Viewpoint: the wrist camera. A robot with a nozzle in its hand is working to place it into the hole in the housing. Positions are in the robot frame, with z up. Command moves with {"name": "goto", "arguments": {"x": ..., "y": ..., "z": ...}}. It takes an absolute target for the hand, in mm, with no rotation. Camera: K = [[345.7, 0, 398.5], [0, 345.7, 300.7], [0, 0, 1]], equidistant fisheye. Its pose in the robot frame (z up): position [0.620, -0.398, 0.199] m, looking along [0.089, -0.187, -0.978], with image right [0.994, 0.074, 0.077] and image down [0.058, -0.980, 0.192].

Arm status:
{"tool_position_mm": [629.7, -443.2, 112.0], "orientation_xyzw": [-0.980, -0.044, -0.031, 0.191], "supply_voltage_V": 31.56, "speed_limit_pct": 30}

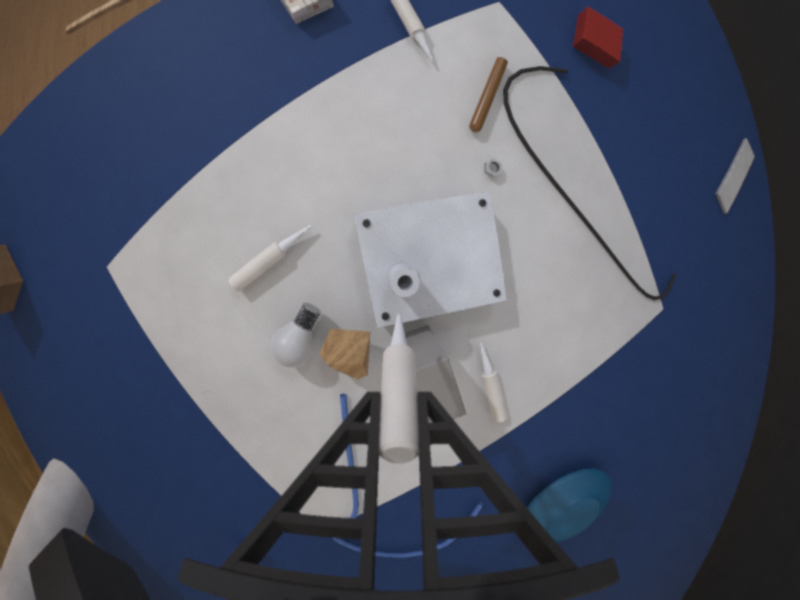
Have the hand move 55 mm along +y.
{"name": "goto", "arguments": {"x": 629.7, "y": -388.2, "z": 112.0}}
